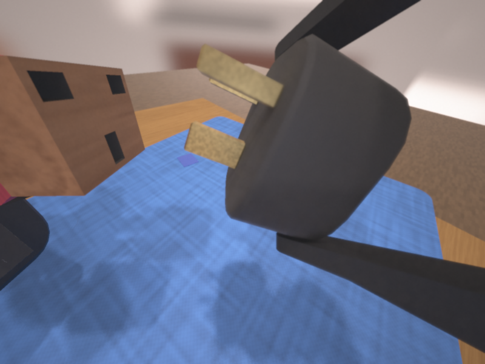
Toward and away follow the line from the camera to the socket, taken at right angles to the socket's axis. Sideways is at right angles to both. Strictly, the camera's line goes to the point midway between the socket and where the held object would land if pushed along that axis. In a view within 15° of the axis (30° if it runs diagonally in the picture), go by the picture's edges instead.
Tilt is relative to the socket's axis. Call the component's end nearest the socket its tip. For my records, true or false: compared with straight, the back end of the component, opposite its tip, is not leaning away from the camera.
False
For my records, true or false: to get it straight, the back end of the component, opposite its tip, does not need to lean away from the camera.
True
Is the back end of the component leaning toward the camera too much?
No
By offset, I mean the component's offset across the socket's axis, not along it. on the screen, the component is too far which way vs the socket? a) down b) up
b
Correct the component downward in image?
Yes
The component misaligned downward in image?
No
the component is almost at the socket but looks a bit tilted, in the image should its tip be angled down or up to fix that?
its tip should be angled down.
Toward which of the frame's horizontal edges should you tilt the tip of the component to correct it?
Toward the bottom edge
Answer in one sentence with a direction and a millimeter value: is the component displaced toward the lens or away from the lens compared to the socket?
It is displaced 4 mm toward the lens.
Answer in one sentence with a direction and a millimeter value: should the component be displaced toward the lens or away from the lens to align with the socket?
It should be displaced 4 mm away from the lens.
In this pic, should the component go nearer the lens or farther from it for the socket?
Farther
